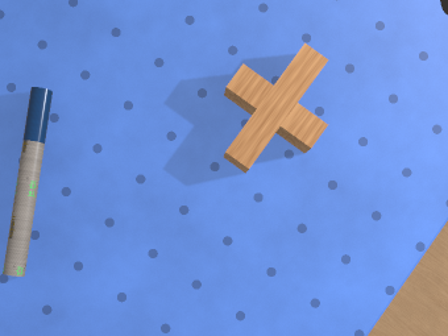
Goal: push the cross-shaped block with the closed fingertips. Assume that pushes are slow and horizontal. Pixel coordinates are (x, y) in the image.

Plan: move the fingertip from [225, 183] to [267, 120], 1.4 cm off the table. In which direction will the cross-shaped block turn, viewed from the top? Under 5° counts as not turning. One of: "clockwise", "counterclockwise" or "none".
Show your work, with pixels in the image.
In the image, it goes mostly up.
The center of mass is at [274, 109].
The push's line passes through the center of mass.
Pushing up, through the center of mass, slides it with almost no turn.
Answer: none
